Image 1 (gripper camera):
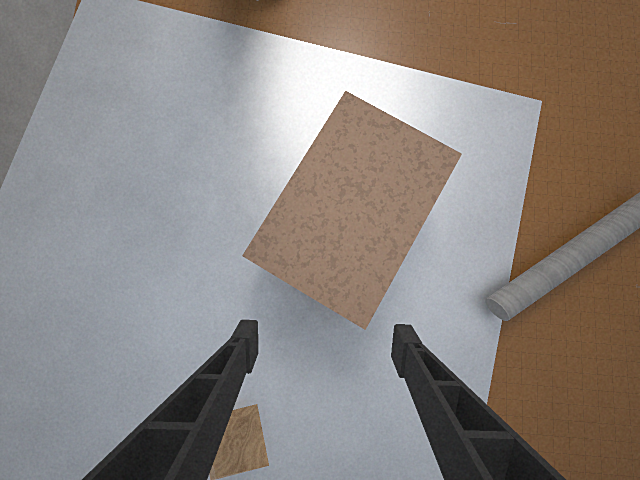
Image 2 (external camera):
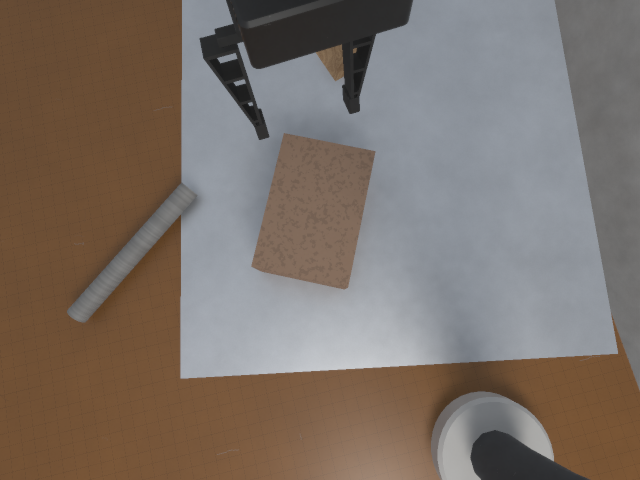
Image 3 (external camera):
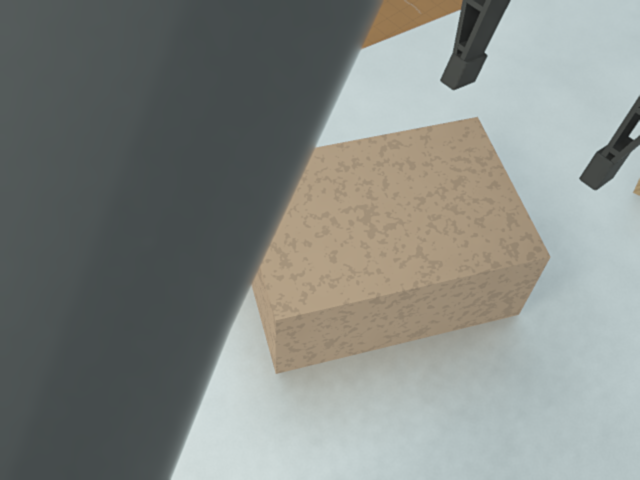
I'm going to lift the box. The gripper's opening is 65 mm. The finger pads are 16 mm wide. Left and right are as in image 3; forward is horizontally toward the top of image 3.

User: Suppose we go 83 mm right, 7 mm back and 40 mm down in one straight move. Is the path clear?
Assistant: Yes.
